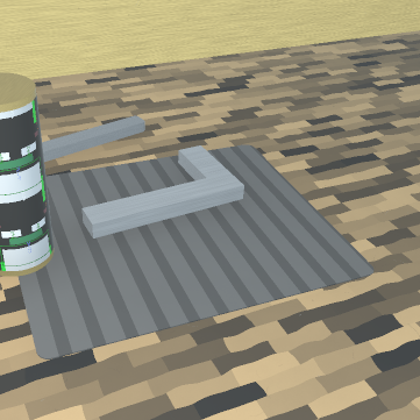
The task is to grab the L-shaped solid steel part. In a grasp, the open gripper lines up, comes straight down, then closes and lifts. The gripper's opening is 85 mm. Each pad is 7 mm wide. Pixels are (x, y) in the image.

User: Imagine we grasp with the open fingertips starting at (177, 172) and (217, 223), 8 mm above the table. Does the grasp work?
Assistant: Yes
